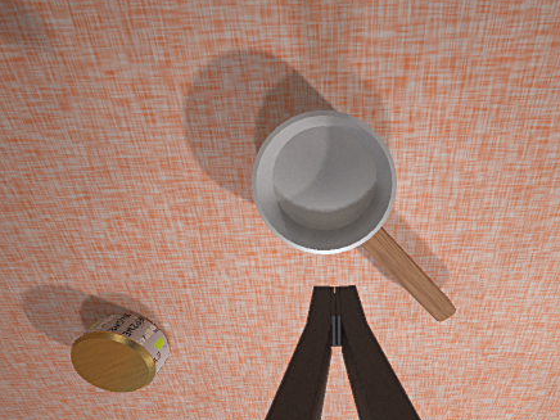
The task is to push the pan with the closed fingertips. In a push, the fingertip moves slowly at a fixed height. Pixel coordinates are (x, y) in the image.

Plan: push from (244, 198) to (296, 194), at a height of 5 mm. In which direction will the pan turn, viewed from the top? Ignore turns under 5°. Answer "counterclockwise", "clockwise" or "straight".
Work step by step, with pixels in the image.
In the image, it goes mostly right.
The center of mass is at (334, 194).
The push's line passes through the center of mass.
Pushing right, through the center of mass, slides it with almost no turn.
Answer: straight
